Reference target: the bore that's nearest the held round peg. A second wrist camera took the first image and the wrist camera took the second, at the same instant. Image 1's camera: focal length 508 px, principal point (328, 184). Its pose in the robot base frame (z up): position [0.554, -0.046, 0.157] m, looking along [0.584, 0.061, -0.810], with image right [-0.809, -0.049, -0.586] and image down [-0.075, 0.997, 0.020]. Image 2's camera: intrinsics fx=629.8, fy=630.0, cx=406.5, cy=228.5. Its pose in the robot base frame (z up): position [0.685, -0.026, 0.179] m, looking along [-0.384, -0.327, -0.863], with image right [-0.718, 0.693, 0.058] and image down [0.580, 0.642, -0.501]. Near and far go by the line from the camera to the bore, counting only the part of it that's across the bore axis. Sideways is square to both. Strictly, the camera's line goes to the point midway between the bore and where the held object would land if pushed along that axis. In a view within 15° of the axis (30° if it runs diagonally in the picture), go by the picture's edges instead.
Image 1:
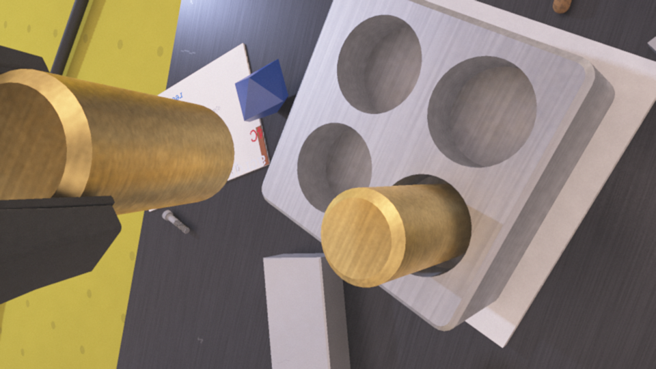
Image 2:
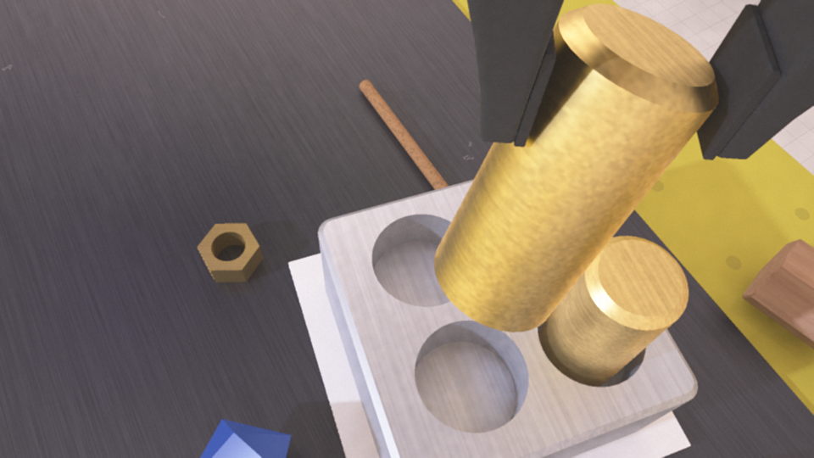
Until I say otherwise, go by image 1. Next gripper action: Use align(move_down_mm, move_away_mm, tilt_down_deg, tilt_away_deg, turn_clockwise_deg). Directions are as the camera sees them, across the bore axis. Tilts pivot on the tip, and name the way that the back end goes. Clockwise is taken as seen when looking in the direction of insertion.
align(3.0, -2.8, -1, 21, 0)
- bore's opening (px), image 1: (332, 168)
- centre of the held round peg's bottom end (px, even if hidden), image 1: (193, 153)
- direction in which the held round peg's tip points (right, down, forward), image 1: [0.25, -0.05, 0.97]
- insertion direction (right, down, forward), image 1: [0.59, -0.02, 0.81]
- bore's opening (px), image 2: (471, 374)
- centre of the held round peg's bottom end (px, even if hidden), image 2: (489, 286)
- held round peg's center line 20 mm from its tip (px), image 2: (545, 199)
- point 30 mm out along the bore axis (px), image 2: (495, 326)
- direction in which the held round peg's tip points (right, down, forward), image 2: [-0.32, 0.68, 0.66]
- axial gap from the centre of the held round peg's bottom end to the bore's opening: 48 mm
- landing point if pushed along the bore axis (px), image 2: (453, 373)
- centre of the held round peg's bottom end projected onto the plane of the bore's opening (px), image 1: (324, 158)
